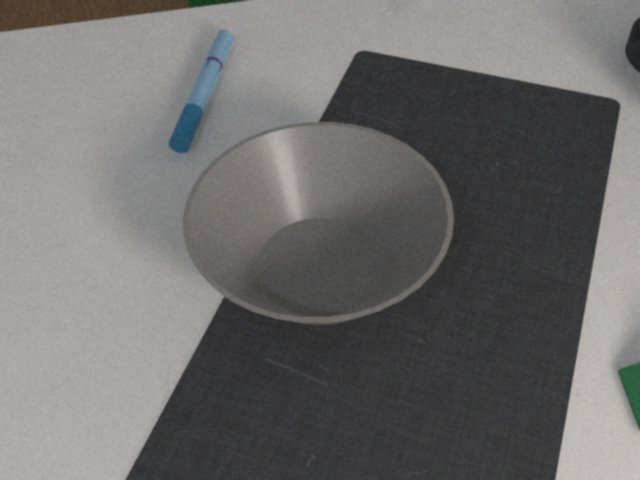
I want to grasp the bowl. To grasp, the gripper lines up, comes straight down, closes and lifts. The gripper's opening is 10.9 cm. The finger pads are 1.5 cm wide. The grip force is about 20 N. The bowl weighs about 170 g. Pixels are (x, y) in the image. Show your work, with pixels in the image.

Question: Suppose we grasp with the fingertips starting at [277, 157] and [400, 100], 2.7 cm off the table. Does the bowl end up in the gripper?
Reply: Way in: a finger hits the bowl at [280, 131].
Answer: No.
